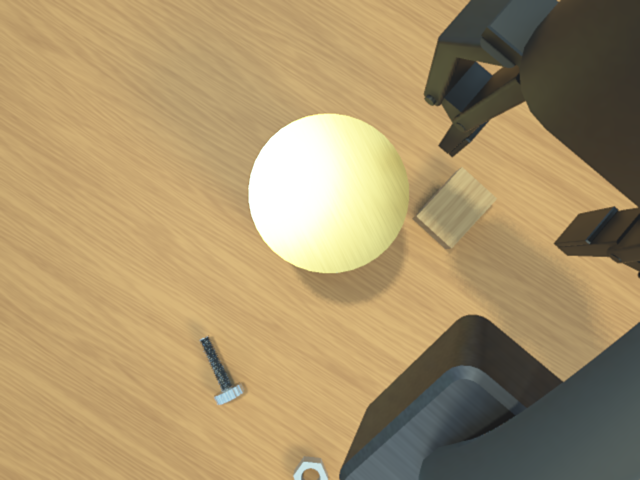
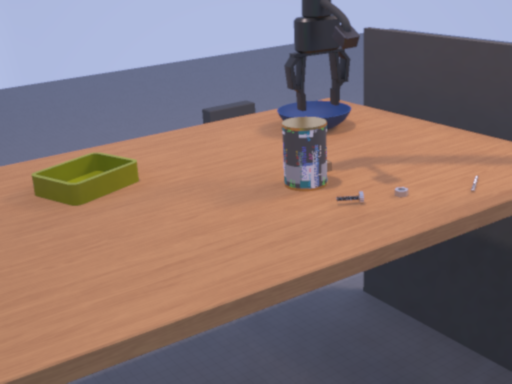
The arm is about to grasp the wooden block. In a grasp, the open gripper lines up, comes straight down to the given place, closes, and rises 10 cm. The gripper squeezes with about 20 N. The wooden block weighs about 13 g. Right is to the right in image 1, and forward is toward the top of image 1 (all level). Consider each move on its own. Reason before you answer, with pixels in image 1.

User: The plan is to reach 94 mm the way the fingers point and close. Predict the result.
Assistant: Open fingertips: (424, 178) and (495, 239)
Their height above the table: 22 mm
Way in: clear.
Between the pads: nothing. They close 5 mm short of it.
Answer: The fingers miss it, and close on air.

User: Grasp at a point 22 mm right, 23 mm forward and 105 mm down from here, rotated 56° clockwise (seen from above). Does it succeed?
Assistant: Open fingertips: (484, 220) and (493, 131)
Their height above the table: 10 mm
Way in: a finger hits the wooden block at (478, 219).
Answer: No
